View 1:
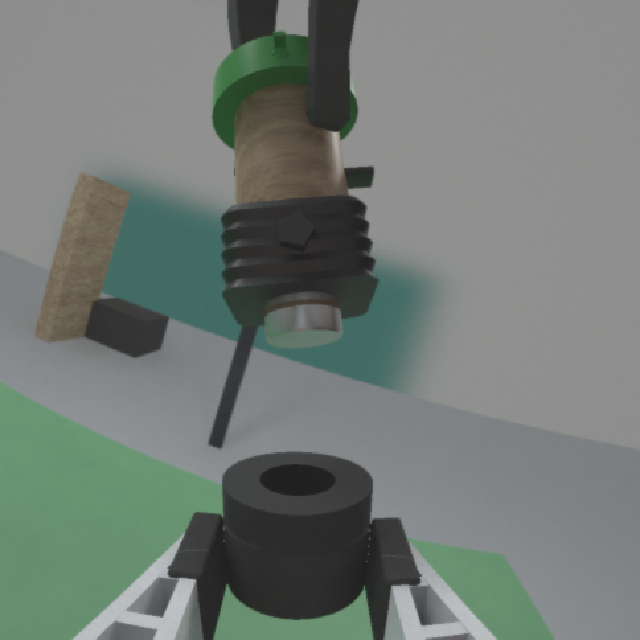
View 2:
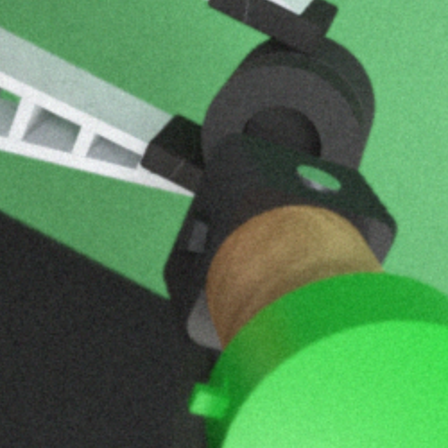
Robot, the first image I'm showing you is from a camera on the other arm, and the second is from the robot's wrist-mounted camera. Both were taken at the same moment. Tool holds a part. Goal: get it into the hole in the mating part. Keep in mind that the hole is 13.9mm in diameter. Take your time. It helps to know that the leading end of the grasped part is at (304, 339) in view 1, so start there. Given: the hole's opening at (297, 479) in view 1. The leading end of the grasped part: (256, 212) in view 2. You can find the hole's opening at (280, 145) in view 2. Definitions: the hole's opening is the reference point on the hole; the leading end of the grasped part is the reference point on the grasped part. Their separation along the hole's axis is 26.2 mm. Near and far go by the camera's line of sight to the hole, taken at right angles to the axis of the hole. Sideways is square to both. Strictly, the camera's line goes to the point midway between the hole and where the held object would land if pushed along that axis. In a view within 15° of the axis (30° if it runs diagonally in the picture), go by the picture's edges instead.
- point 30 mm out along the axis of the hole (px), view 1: (300, 318)
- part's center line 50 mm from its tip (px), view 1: (285, 116)
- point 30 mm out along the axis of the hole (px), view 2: (244, 214)
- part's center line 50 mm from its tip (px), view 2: (350, 406)
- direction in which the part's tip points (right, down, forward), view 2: [-0.22, -0.43, 0.88]
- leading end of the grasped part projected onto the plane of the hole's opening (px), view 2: (285, 152)
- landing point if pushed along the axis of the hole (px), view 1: (301, 476)

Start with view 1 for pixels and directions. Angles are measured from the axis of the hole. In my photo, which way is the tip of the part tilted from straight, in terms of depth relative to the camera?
Toward the camera

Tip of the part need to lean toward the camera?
No

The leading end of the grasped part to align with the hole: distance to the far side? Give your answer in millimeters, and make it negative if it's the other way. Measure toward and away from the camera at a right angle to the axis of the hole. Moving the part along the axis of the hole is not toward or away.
-1.3

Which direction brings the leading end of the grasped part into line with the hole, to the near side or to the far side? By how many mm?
near side, 1.3 mm

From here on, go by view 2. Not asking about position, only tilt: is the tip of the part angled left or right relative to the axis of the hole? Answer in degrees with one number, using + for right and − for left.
-22

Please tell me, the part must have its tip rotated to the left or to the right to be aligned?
To the right.
